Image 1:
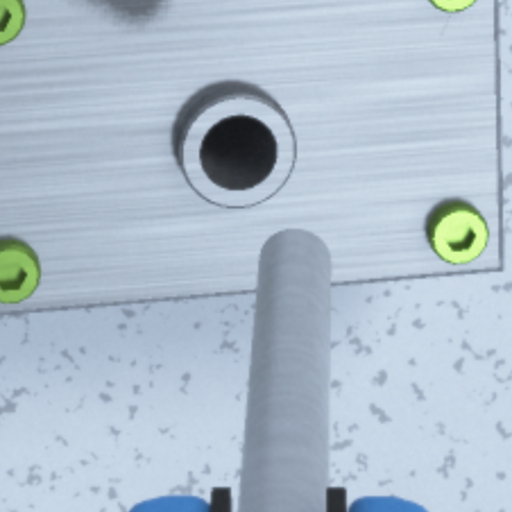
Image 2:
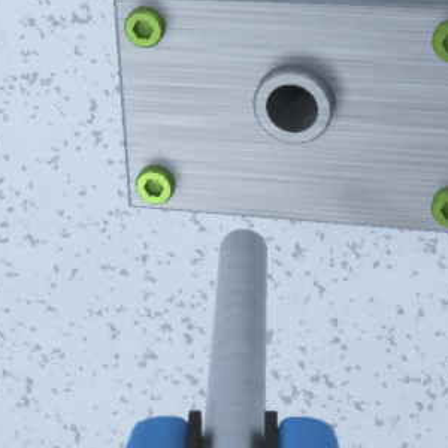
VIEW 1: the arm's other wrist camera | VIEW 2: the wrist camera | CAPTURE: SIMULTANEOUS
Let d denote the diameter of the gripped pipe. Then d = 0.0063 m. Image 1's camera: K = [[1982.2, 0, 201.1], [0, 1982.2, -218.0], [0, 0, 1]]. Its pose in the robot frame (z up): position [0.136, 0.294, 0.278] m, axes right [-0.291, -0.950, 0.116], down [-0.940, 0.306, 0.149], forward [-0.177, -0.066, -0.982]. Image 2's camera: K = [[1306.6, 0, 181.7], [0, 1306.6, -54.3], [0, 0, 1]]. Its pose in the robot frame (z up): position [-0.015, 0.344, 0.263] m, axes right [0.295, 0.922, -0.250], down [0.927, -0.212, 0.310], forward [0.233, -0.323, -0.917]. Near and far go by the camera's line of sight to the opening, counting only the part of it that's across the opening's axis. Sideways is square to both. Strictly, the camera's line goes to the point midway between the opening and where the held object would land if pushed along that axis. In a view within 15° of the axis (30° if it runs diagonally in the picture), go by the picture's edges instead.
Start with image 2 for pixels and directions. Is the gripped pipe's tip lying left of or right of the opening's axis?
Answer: Right
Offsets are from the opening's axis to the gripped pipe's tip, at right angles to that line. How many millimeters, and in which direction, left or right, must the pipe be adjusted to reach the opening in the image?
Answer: 1 mm, left
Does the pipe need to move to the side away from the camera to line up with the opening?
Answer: No
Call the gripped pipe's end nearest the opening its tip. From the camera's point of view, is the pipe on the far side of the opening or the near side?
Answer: The far side
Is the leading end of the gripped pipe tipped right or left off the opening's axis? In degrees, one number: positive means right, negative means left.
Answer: -8
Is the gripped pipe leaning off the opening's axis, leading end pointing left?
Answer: Yes
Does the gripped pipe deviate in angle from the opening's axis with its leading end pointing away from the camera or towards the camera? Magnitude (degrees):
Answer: Away, 8 degrees
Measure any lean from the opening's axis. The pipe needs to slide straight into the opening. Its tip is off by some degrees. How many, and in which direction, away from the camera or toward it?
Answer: 8 degrees, away from the camera.
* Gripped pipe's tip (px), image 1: (295, 261)
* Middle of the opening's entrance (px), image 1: (238, 152)
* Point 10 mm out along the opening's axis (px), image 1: (252, 186)
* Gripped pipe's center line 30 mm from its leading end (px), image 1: (285, 457)
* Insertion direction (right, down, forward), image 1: [-0.12, -0.15, 0.98]
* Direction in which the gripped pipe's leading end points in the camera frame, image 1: [0.07, -0.23, 0.97]
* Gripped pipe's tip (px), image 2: (243, 250)
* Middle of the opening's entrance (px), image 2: (292, 108)
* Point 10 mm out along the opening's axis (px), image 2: (280, 137)
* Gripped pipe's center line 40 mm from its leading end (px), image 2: (234, 432)
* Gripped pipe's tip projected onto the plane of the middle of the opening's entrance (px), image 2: (292, 126)
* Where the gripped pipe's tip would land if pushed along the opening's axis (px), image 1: (237, 124)
